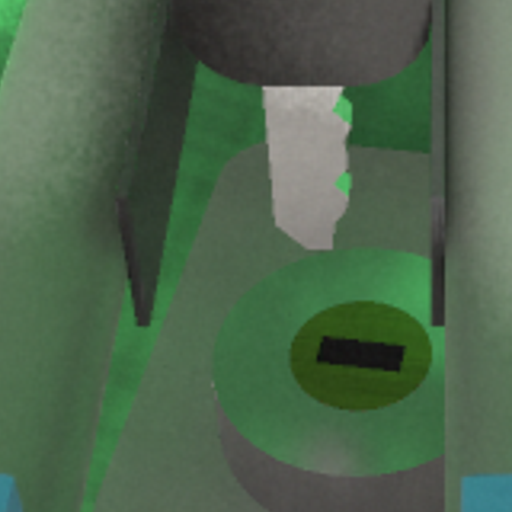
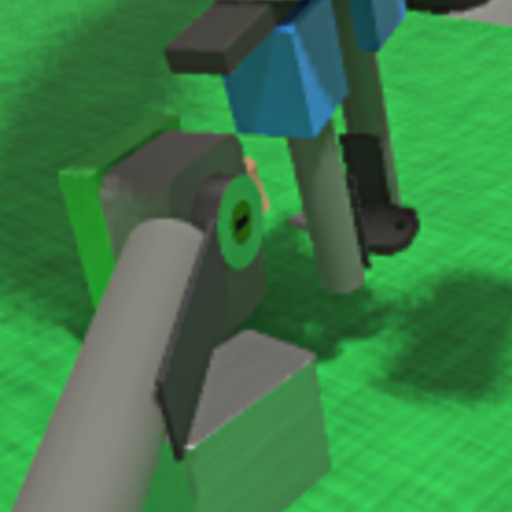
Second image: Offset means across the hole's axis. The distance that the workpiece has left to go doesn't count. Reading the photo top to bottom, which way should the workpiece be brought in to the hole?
Toward the bottom

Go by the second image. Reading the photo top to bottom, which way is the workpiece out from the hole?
Toward the top

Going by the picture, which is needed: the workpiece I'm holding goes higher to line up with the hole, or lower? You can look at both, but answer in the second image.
lower

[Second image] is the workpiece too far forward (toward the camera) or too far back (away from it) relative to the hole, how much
too far back, 2.9 mm

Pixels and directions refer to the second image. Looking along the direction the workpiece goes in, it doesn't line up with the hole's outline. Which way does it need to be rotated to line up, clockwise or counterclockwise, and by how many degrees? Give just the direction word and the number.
clockwise 9

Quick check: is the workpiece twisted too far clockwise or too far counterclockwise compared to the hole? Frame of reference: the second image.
counterclockwise
